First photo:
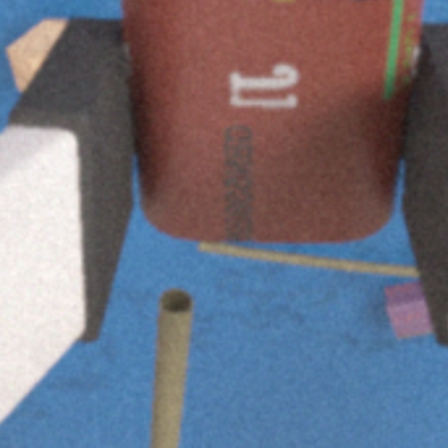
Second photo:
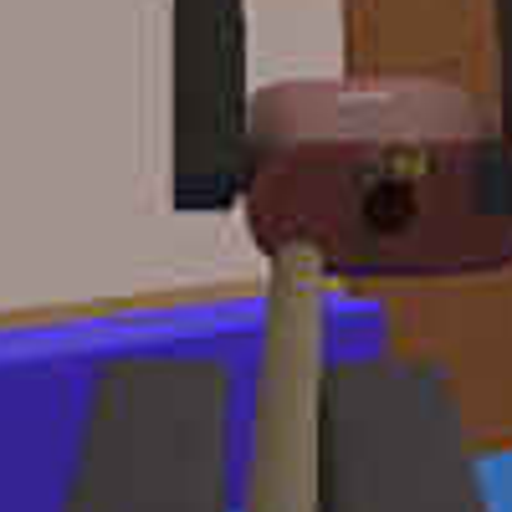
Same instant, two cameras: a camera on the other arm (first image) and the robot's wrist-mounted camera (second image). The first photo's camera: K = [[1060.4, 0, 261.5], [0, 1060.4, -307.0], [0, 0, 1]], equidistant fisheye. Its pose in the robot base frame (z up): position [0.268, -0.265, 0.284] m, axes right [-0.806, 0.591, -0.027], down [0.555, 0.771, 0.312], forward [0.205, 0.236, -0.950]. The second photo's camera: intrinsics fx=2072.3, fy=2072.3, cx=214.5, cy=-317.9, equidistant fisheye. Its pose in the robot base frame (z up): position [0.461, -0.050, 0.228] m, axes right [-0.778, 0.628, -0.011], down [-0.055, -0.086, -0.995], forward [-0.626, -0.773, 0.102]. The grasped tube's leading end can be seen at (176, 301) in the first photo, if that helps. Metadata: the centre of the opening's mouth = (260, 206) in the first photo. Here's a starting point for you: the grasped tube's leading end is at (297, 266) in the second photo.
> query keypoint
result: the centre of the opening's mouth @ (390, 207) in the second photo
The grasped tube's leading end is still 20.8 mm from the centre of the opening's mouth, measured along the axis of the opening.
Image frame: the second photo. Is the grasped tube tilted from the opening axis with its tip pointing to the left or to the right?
Right

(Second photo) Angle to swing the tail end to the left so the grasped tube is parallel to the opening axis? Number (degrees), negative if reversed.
-5

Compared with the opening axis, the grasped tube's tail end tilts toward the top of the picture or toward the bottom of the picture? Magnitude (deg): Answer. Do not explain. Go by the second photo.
0°

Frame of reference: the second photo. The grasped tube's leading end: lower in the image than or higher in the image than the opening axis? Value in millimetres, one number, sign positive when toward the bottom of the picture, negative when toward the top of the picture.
0.2

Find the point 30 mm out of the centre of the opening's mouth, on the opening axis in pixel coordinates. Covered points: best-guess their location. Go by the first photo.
(257, 343)

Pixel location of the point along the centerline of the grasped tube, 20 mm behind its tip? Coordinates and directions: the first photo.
(169, 376)

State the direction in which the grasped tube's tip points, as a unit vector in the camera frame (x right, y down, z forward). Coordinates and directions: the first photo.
[0.10, -0.92, -0.38]

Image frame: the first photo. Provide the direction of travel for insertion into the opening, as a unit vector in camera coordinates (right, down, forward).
[0.01, -0.92, -0.39]

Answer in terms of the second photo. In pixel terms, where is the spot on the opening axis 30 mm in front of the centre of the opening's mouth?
(432, 289)

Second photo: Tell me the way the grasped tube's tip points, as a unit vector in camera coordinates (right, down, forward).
[0.05, 0.03, 1.00]

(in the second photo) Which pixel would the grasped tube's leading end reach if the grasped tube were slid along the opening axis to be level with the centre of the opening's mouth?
(282, 212)

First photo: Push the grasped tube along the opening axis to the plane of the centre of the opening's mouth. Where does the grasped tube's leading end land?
(168, 201)
